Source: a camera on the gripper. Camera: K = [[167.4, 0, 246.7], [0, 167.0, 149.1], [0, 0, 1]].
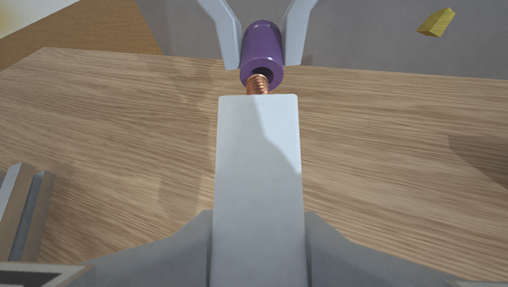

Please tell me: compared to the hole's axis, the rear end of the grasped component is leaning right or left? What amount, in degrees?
Right, 1°
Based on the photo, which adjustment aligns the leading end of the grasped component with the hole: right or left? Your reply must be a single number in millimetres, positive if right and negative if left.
+1.8
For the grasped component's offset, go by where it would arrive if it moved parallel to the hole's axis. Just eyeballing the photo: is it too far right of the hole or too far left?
It's too far left.
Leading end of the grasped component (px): (257, 82)
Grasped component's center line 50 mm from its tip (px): (257, 196)
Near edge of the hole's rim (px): (261, 66)
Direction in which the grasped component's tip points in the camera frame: [0.02, -0.91, 0.41]
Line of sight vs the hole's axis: 42°
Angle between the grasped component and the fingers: 67°
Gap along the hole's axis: 2.2 mm
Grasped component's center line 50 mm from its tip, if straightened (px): (254, 196)
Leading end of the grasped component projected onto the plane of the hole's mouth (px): (257, 78)
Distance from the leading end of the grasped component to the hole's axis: 1.9 mm
